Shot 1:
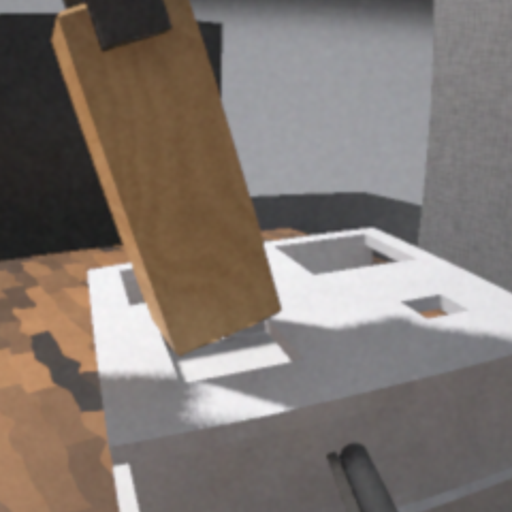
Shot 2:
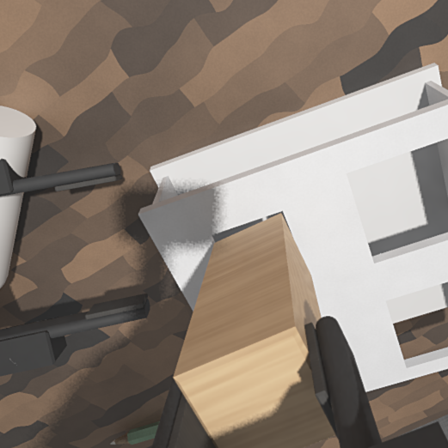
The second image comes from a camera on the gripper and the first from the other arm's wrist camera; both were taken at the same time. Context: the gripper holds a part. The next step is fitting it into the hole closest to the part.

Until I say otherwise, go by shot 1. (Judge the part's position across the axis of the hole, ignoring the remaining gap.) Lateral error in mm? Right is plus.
-3.0 mm

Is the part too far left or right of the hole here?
left

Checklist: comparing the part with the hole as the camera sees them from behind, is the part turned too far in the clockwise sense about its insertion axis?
No

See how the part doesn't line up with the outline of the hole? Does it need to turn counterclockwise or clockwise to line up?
clockwise

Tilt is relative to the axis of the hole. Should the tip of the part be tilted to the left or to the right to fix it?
The tip should be tilted to the left.

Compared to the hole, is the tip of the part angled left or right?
Right.

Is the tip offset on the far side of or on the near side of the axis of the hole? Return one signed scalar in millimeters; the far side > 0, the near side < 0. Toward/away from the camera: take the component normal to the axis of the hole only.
2.1

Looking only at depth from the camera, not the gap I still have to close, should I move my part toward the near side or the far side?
Toward the near side.

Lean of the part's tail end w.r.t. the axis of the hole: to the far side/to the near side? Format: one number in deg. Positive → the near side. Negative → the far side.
1
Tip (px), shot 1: (214, 319)
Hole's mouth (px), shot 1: (227, 345)
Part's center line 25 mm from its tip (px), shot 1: (187, 239)
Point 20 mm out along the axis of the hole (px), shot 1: (221, 280)
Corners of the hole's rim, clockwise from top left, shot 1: (160, 334), (264, 315), (304, 358), (180, 383)
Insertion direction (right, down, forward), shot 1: [0.09, 0.92, 0.39]
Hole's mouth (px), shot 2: (258, 254)
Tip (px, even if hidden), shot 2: (263, 258)
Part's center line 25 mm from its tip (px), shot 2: (263, 283)
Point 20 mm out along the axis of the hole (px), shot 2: (260, 281)
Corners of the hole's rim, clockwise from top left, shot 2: (208, 236), (282, 210), (307, 272), (237, 294)
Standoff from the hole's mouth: 7.8 mm
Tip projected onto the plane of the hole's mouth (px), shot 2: (262, 248)
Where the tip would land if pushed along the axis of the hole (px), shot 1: (216, 343)

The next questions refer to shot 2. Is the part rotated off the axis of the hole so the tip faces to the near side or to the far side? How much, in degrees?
12° to the far side

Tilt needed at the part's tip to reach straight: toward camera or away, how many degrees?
Toward, 12°
